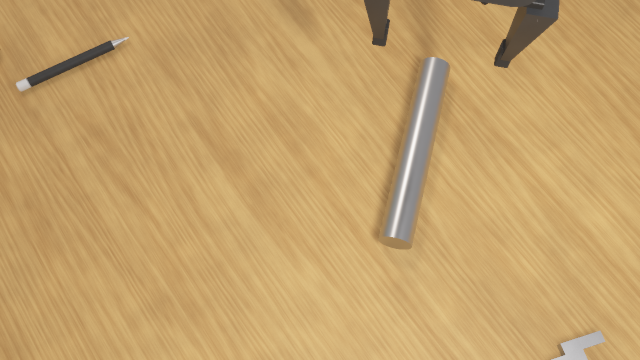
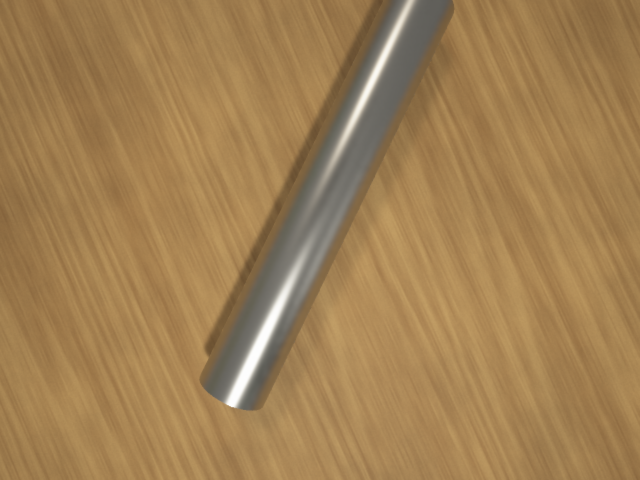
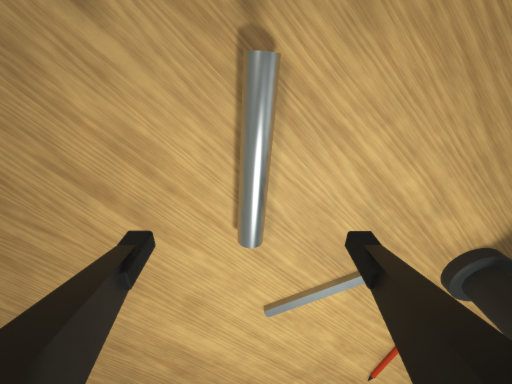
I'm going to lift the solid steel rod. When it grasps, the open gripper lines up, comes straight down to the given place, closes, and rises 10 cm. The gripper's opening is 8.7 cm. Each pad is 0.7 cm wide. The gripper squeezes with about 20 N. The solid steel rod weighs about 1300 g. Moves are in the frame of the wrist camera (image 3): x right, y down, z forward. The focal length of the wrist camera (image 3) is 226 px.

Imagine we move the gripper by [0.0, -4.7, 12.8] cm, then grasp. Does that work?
No

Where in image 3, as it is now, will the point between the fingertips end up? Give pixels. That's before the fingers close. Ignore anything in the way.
[254, 166]
